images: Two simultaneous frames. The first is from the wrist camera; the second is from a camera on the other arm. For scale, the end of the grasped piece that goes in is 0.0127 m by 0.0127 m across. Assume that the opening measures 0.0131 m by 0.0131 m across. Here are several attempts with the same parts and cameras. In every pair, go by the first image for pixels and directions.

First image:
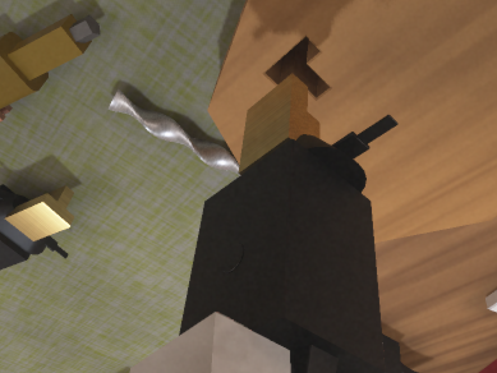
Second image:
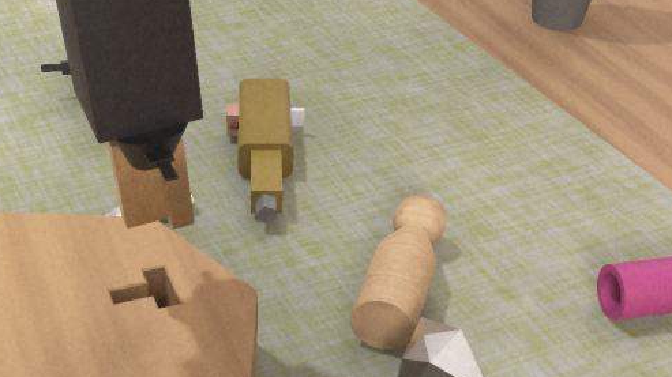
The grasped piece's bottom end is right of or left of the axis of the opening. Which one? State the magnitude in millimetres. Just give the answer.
1.9 mm left
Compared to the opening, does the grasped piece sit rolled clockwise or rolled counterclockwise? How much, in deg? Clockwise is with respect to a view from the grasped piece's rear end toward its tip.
0.2° clockwise
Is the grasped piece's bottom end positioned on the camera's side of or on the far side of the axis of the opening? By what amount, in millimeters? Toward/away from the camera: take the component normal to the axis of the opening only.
3.2 mm to the camera's side
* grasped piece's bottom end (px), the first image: (291, 109)
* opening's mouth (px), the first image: (304, 75)
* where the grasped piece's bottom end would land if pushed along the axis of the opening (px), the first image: (297, 61)
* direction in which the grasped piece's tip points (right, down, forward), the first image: [0.06, -0.77, 0.63]

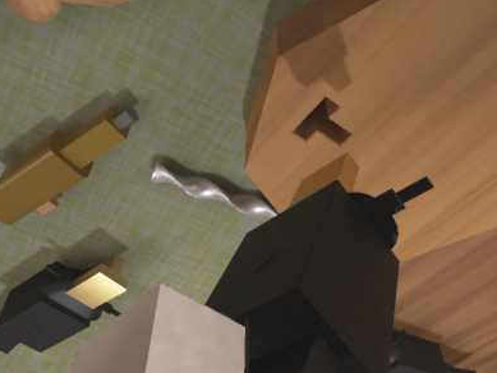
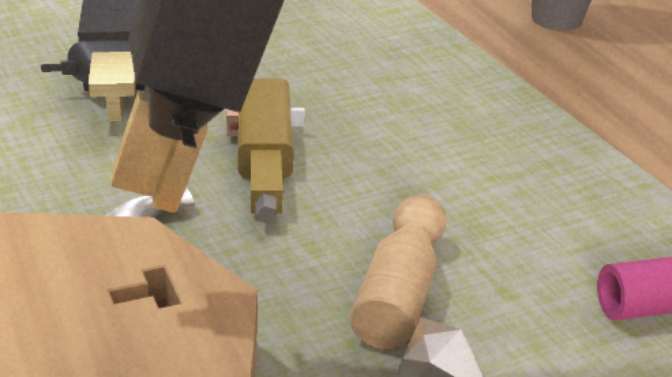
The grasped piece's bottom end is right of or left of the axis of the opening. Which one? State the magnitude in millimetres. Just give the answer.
0.8 mm right
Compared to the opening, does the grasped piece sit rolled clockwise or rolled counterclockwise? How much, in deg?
11.4° clockwise
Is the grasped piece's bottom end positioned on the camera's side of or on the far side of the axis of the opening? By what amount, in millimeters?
2.1 mm to the camera's side
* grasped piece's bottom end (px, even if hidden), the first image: (341, 187)
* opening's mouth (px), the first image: (327, 128)
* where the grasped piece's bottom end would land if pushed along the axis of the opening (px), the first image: (329, 121)
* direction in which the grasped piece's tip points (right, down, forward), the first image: [0.26, -0.50, 0.82]
